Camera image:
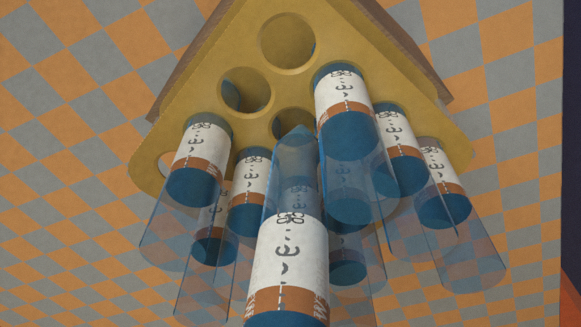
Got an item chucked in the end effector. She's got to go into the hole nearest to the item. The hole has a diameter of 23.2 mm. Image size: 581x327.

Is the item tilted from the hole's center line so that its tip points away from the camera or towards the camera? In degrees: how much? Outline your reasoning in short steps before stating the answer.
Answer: If it were straight, the item would be seen about 34° from end-on
It's seen about 33° from end-on
Its tail end leans 34 - 33 = 1° towards the camera, so its tip points away from the camera
Answer: away, 1°

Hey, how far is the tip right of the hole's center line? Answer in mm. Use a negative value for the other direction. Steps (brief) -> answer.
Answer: Tip at (301, 129), hole at (295, 130)
Gap along the axis ≈ 7.1 mm
Pushed straight in, it lands at (301, 121)
Its miss has a component of 6.3 px right
Scale that way ≈ 2.06 px/mm
Offset = 6.3 / 2.06 = 3.1 mm
Answer: 3.1

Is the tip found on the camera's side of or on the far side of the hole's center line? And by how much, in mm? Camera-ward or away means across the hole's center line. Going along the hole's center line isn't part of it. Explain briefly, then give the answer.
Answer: Tip at (301, 129), hole at (295, 130)
Gap along the axis ≈ 7.1 mm
Pushed straight in, it lands at (301, 121)
Its miss has a component of 8.5 px towards the camera
Scale that way ≈ 1.74 px/mm
Offset = 8.5 / 1.74 = 4.9 mm
Answer: camera's side, 4.9 mm

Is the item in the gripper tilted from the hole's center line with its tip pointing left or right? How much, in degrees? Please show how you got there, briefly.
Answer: Tip at (301, 129)
50 mm back along its center line: (295, 205)
If it were straight, that would be at (303, 206)
The difference has a component of 8.0 px left
At about 2.79 px/mm, that's 8.0 / 2.79 = 2.9 mm
Its tail end leans asin(2.9 / 50) = 3° that way, so its tip points right
Answer: right, 3°

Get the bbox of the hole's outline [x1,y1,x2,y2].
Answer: [271, 109, 318, 148]

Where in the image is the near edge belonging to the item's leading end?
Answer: (301, 124)

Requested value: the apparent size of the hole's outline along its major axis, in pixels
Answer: 47 px

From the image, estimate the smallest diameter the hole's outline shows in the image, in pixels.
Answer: 39 px

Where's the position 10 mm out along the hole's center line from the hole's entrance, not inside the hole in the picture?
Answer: (295, 141)
